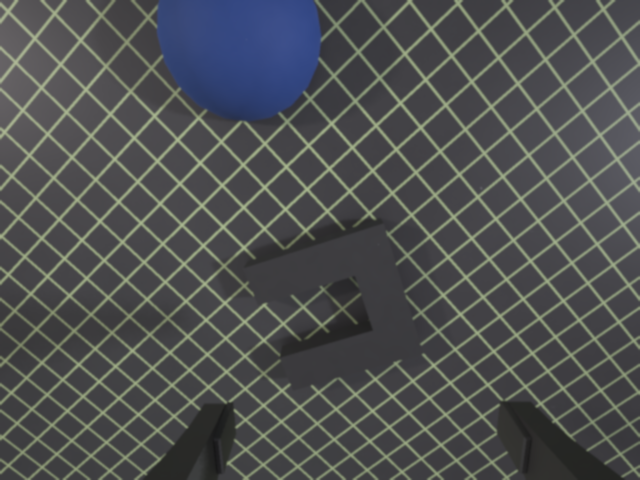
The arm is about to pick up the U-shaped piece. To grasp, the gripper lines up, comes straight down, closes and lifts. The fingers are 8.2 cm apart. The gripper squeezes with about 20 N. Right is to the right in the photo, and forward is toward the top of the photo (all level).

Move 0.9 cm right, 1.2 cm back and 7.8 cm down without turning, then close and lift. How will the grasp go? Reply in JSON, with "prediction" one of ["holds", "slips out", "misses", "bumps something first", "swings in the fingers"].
{"prediction": "holds"}

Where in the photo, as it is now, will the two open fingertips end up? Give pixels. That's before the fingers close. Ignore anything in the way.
(288, 331) and (447, 330)

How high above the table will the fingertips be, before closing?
0.7 cm

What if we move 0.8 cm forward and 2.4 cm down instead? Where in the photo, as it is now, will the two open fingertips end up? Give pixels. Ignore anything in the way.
(248, 354) and (472, 352)

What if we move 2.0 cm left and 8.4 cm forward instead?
(141, 141) and (458, 134)

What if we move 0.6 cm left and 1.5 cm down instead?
(226, 388) and (461, 386)

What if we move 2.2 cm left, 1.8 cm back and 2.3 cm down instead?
(194, 414) and (408, 413)
